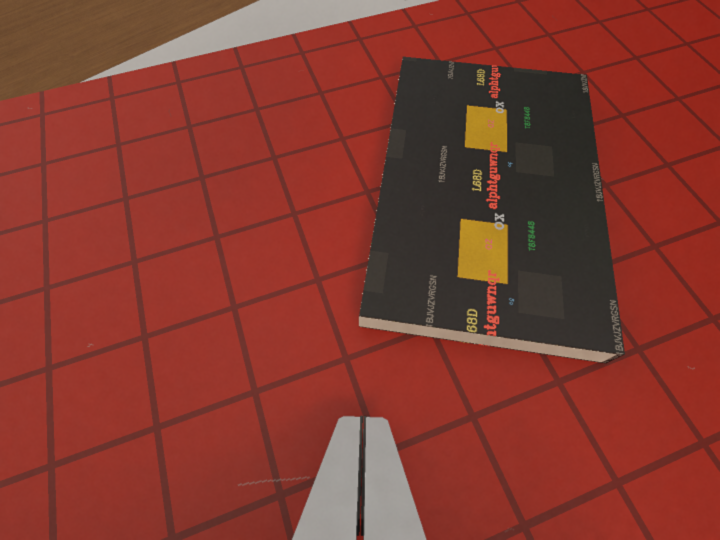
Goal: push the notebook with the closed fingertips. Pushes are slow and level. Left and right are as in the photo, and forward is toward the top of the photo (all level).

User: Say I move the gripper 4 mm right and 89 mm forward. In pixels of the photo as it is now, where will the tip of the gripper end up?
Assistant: [373, 189]

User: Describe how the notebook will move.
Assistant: It slides, and turns clockwise by about 25° (seen from above).

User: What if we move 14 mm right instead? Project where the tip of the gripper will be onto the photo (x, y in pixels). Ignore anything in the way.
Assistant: [409, 423]
